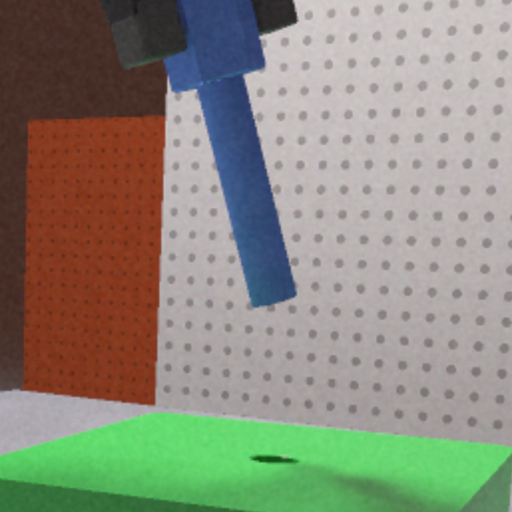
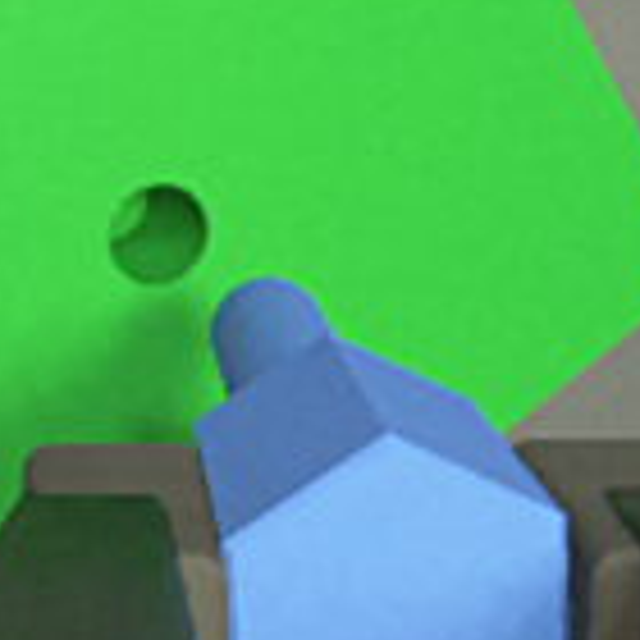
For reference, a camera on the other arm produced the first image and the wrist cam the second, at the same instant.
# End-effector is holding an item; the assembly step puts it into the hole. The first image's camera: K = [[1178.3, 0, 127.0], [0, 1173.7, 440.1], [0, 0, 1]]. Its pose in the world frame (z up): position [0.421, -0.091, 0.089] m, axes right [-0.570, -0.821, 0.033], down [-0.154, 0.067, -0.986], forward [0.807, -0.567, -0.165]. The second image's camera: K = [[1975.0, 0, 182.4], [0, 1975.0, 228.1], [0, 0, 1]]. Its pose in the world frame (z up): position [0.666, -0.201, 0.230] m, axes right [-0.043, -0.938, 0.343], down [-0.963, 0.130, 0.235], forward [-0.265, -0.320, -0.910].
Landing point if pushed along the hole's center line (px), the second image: (138, 237)
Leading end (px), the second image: (266, 333)
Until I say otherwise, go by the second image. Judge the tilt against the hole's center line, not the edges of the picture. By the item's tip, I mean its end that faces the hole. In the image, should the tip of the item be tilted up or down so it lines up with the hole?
up
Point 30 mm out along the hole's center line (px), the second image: (271, 316)
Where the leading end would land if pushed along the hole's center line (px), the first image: (265, 459)
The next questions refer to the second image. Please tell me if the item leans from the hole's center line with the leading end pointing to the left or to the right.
Right
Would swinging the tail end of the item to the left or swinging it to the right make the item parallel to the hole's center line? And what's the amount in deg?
Right, 17°
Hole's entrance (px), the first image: (274, 458)
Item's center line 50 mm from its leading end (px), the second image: (341, 499)
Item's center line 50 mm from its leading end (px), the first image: (215, 65)
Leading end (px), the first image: (274, 300)
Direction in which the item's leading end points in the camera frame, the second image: [-0.05, -0.15, 0.99]
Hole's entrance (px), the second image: (160, 236)
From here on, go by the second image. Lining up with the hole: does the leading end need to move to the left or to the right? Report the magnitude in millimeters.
Right, 2.4 mm
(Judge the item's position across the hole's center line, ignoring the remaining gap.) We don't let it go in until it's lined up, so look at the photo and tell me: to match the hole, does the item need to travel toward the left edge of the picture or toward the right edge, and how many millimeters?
Toward the right edge, 2.4 mm
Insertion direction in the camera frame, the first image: [-0.03, 0.99, 0.16]
